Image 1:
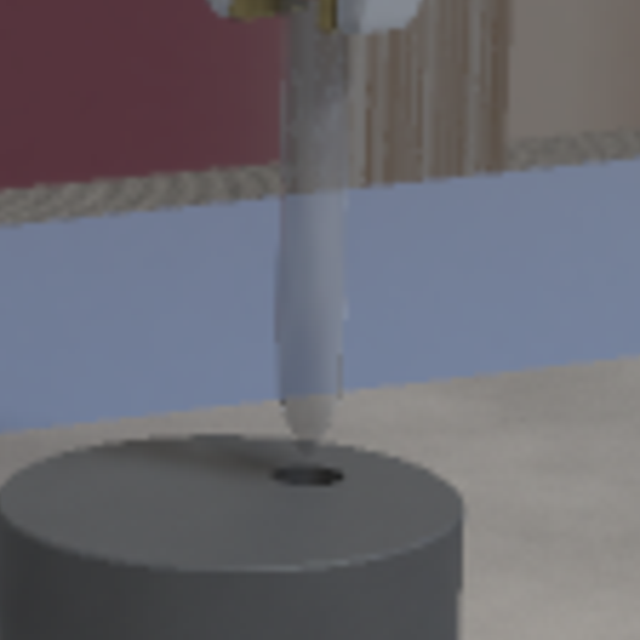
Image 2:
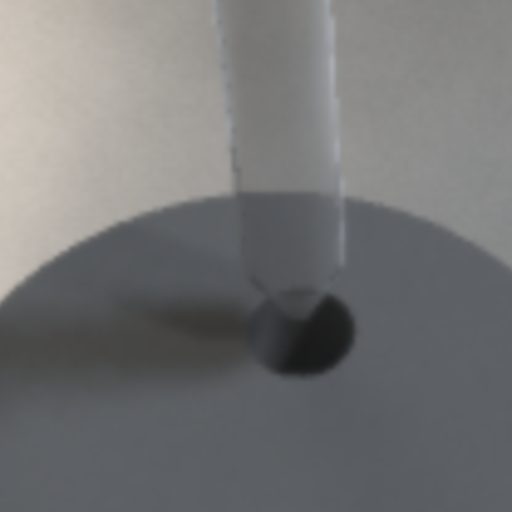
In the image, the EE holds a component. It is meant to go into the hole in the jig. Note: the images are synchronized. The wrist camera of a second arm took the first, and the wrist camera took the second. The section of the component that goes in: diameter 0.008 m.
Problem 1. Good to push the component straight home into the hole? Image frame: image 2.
Yes. It's lined up and straight, so slide it straight in.
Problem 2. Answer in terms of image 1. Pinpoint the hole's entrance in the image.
x=307, y=476
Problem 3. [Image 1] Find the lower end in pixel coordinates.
x=307, y=451
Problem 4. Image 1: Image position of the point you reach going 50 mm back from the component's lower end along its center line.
x=316, y=34
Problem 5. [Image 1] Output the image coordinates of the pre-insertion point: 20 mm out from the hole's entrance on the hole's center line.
x=311, y=315
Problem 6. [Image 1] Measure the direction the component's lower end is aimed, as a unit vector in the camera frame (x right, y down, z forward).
[-0.02, 0.95, 0.32]
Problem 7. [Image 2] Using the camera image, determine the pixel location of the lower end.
x=298, y=310
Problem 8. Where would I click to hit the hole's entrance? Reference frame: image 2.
x=300, y=332
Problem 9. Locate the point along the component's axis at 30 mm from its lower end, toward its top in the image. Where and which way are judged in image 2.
x=276, y=60
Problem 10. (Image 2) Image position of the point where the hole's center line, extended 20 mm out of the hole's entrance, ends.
x=287, y=177
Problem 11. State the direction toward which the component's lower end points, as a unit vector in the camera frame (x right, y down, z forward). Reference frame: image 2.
[0.08, 0.64, 0.77]
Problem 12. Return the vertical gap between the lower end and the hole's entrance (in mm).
3 mm
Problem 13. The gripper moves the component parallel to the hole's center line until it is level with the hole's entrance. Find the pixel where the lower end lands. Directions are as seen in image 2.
x=300, y=333
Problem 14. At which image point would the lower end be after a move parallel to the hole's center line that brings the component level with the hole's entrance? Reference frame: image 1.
x=307, y=476
